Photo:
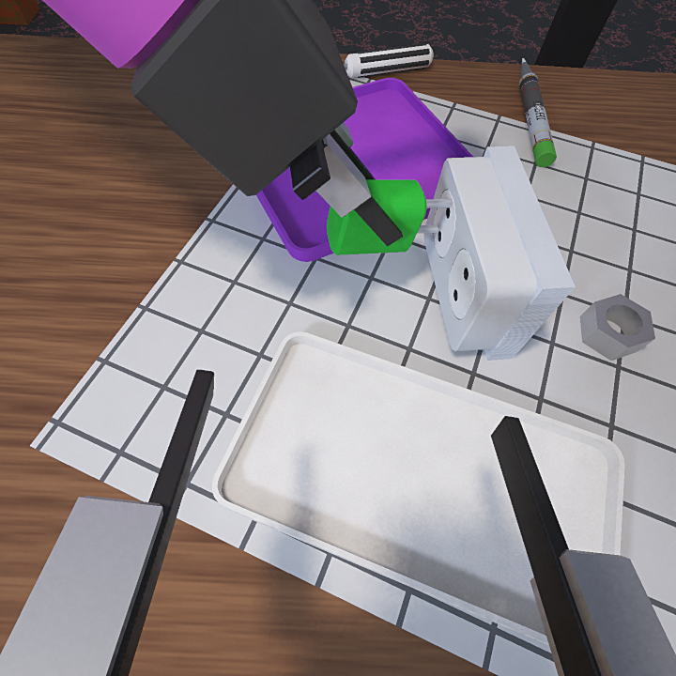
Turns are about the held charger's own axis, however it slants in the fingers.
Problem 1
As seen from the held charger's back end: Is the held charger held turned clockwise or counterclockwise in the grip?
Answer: Clockwise
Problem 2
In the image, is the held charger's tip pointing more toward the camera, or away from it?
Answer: Away
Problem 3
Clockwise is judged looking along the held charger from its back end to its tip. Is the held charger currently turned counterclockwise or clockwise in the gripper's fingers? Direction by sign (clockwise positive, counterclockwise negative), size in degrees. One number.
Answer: 9
